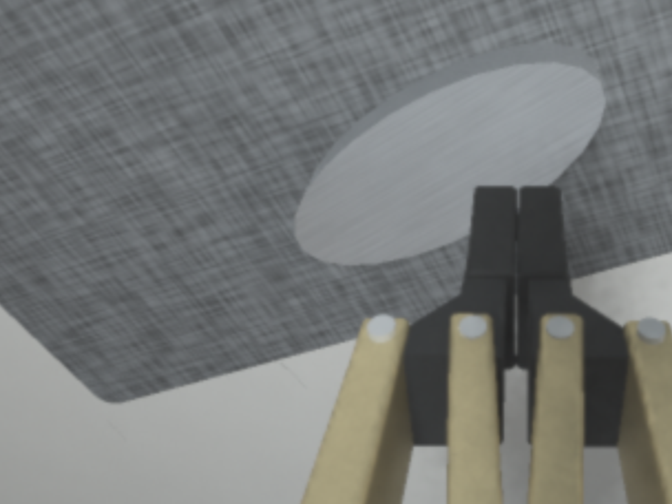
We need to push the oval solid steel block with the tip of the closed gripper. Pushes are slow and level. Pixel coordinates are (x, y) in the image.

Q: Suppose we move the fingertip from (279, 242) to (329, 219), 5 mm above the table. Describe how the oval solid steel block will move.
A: It slides along with almost no turn.
